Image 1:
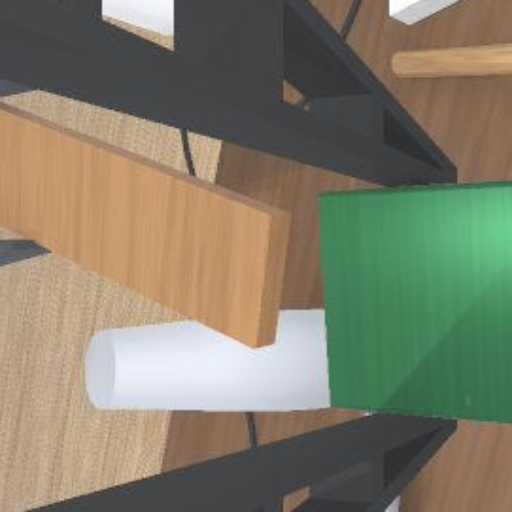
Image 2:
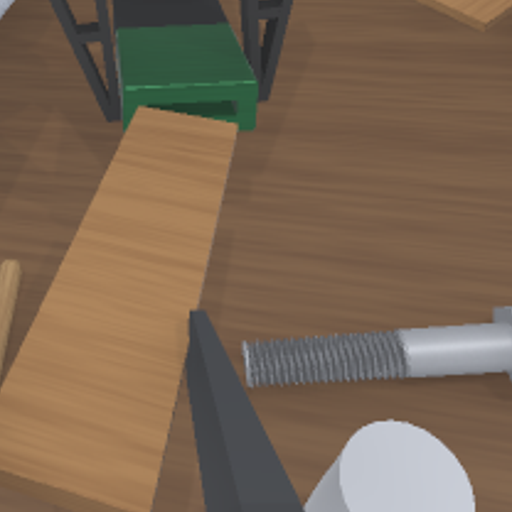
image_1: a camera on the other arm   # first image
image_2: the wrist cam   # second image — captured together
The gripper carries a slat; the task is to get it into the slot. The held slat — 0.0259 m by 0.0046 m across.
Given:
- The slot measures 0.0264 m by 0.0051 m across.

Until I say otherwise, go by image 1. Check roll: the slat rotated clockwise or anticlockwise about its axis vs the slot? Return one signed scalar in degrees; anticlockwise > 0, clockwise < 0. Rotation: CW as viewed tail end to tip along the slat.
-4.1
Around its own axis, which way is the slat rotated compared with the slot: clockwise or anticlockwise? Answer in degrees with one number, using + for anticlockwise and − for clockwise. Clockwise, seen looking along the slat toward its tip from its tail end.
-4.1
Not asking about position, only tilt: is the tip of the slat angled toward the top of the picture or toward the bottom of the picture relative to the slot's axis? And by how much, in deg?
down, 18.4 degrees
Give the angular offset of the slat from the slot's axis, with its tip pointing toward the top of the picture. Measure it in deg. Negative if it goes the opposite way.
-18.4
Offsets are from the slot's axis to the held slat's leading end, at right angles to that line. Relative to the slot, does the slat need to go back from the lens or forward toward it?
Back from the lens, 6 mm.
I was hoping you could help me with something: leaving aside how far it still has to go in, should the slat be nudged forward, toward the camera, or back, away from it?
back
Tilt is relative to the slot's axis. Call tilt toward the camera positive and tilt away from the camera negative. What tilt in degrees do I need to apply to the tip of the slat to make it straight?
+1.6°
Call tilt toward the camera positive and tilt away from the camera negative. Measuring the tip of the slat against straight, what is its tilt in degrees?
-1.6°
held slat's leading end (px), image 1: (273, 282)
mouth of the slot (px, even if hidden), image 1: (356, 297)
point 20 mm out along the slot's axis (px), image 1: (274, 296)
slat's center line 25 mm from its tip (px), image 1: (179, 241)
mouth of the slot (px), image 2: (190, 110)
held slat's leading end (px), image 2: (186, 121)
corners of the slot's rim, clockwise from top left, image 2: (143, 104), (237, 100), (236, 115), (143, 120)
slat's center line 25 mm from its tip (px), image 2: (166, 179)
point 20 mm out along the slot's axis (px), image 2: (201, 151)
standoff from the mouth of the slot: 14 mm
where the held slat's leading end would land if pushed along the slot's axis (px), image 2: (179, 94)
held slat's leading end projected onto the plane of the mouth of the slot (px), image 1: (333, 282)
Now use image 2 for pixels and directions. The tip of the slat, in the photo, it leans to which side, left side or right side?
right
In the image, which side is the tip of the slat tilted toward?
Right
